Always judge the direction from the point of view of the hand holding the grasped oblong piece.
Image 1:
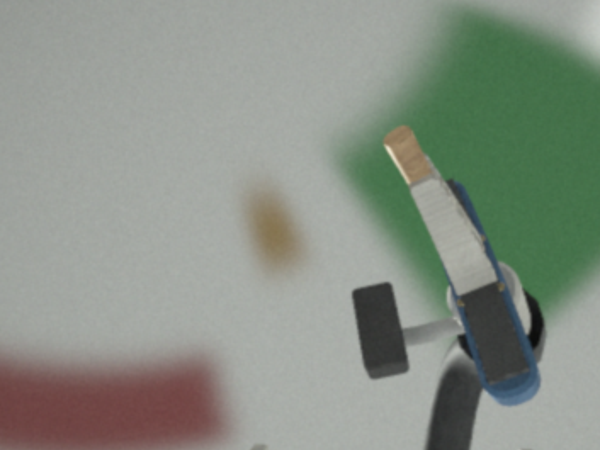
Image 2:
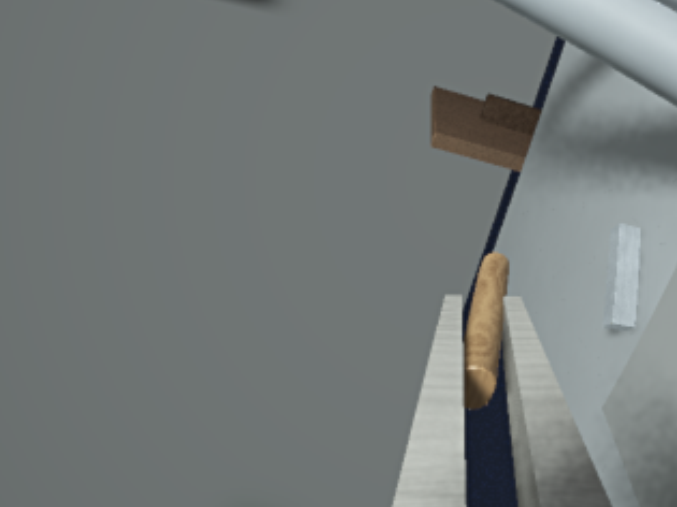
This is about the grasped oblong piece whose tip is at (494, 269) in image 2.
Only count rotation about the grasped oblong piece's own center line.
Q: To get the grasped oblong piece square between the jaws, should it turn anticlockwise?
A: yes
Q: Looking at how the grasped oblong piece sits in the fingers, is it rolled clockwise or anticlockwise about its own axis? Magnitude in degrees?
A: clockwise, 15°
